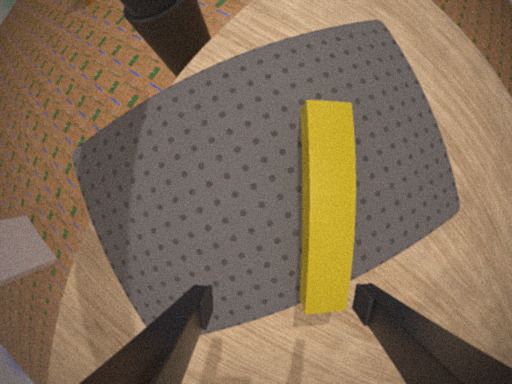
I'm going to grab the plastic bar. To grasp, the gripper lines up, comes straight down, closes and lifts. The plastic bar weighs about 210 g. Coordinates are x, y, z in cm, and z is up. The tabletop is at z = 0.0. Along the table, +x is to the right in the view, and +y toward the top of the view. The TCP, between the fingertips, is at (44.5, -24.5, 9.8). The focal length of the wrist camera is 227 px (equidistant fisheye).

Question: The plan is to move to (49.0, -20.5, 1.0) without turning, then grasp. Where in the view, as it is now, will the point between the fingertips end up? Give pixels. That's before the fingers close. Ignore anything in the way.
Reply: (325, 207)

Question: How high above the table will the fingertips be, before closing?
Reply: 1.0 cm

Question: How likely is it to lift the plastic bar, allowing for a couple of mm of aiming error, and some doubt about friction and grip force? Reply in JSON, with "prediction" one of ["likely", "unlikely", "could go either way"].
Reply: {"prediction": "likely"}

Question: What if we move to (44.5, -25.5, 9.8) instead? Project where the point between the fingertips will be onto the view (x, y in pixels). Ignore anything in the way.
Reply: (284, 314)

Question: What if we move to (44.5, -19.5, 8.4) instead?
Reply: (285, 205)

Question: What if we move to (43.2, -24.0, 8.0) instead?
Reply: (261, 278)

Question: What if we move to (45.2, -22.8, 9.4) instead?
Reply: (298, 268)
